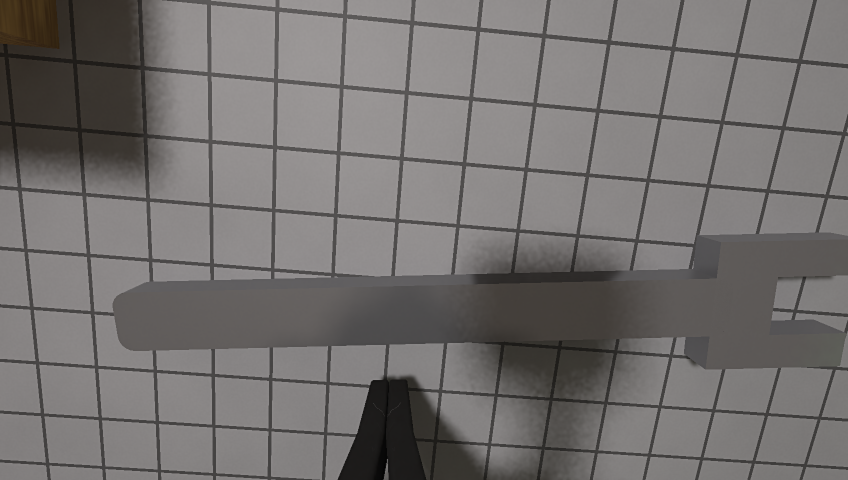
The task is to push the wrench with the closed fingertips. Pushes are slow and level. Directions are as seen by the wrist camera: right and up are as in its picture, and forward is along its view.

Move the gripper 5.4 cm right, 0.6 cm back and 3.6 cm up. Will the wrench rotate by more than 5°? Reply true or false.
false
